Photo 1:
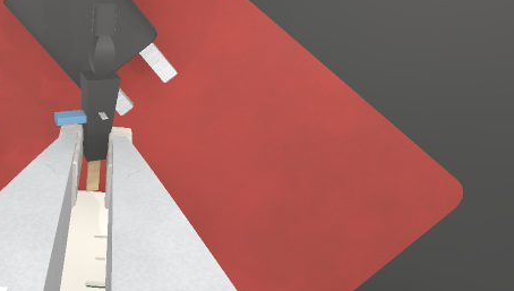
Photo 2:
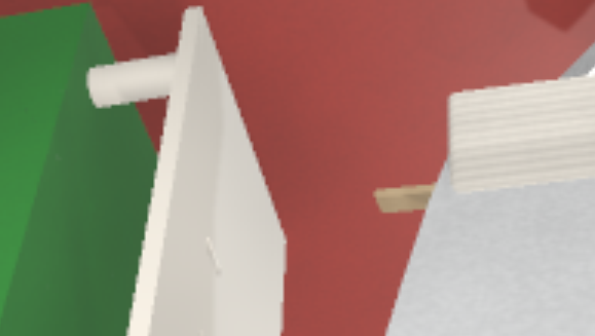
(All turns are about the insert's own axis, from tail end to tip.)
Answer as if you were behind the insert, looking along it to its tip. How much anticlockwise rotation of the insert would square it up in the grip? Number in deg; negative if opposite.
-21
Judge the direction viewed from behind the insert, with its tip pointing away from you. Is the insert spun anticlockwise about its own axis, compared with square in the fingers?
yes
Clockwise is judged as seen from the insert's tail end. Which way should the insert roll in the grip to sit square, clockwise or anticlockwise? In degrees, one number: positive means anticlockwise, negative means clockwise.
-21
